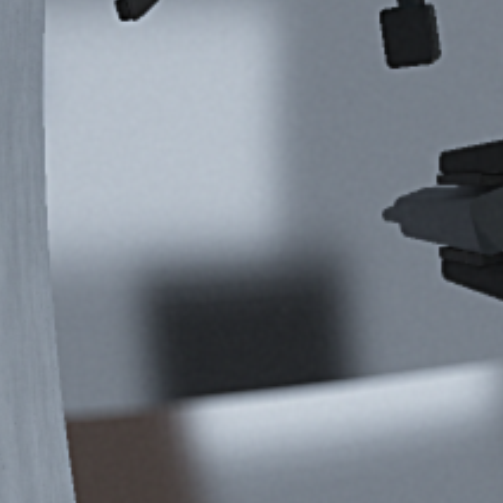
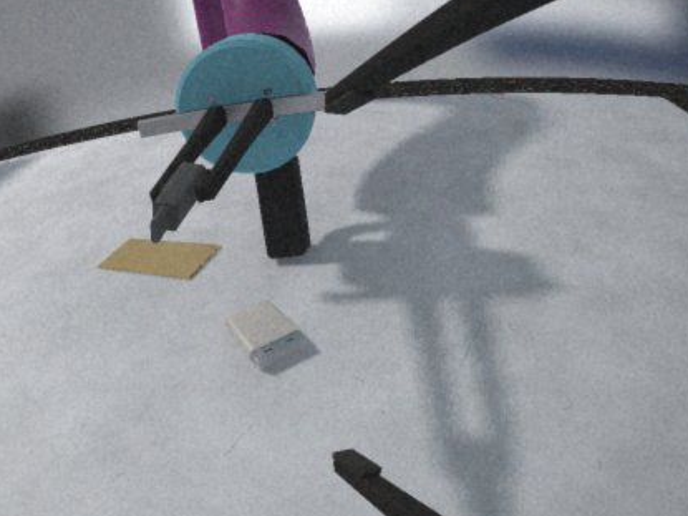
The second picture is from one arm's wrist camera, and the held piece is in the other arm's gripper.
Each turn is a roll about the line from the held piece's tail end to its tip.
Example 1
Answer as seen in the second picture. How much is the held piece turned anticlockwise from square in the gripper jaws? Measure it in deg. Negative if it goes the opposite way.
-17

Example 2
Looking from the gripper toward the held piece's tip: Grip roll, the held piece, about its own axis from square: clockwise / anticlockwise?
Anticlockwise
